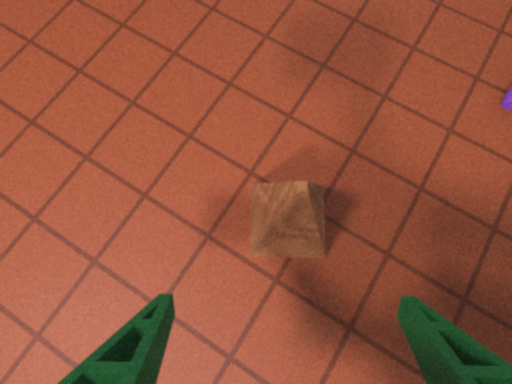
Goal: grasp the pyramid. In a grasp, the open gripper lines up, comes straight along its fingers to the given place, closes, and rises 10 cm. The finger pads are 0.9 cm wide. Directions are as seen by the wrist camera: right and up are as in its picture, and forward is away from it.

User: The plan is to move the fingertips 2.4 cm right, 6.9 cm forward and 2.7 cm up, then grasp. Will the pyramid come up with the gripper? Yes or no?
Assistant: Yes

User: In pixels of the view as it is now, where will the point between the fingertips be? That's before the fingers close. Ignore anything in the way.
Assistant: [318, 212]

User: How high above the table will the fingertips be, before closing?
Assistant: 3.5 cm
